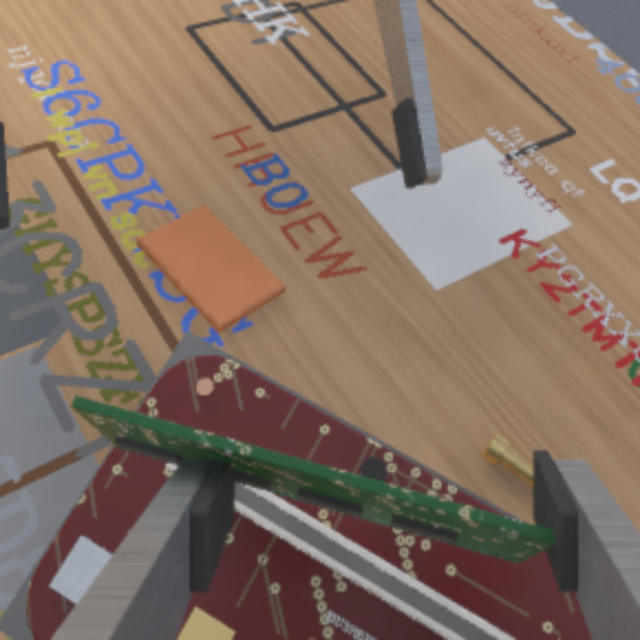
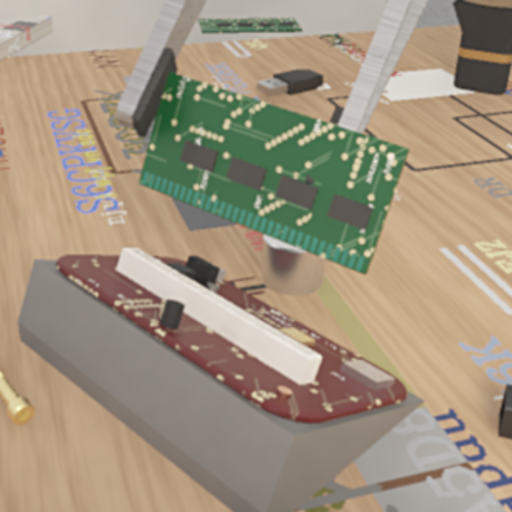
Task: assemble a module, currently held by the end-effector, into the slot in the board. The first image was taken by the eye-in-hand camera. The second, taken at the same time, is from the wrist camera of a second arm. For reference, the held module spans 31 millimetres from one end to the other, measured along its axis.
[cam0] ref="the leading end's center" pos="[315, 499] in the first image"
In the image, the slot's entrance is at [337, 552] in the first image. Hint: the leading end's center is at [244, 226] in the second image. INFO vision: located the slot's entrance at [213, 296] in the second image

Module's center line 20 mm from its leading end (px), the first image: [311, 480]
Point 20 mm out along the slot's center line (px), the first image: [333, 543]
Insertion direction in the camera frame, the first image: [-0.01, 0.48, 0.88]
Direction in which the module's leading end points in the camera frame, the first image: [-0.04, 0.50, 0.87]
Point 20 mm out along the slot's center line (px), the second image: [236, 225]
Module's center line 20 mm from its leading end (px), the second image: [268, 149]
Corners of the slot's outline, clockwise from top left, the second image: [129, 249], [136, 249], [314, 353], [308, 354]
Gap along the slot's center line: 21.7 mm
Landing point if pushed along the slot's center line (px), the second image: [218, 306]
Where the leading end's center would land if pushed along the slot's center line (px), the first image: [321, 513]
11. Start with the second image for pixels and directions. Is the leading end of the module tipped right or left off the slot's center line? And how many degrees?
1.5° right
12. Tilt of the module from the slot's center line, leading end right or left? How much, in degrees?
1.5° right
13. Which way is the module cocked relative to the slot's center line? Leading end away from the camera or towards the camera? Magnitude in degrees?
1.2° away
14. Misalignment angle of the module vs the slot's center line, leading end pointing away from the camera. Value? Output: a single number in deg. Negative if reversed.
1.2
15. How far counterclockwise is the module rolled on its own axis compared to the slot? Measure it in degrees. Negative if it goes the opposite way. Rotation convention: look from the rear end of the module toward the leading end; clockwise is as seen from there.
13.7
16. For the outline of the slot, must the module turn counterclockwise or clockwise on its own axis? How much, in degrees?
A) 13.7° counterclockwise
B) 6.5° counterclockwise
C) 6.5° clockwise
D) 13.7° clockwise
D
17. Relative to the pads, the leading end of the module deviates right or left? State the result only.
Right
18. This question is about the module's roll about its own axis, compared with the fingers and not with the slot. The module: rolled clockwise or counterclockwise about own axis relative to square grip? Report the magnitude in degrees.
14.6° clockwise
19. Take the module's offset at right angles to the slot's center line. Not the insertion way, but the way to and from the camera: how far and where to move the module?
6.7 mm farther from the camera
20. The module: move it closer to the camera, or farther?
Farther
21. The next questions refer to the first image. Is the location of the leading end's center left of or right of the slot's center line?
Left
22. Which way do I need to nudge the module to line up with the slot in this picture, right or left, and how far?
Right, 3.1 mm
